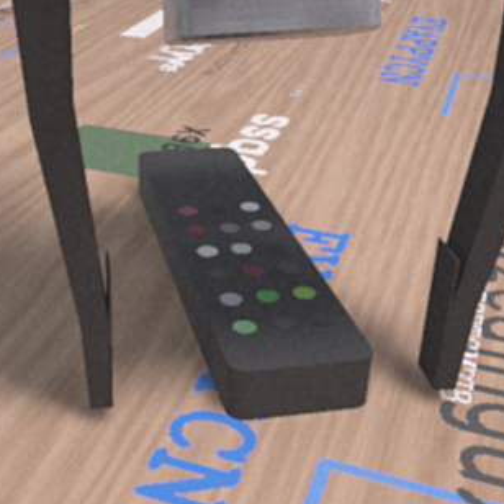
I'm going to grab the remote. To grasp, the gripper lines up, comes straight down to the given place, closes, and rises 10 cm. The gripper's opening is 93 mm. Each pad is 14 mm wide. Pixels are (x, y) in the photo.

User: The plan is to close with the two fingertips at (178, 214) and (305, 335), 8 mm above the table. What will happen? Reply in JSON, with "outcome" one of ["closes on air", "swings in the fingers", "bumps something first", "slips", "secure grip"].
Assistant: {"outcome": "bumps something first"}
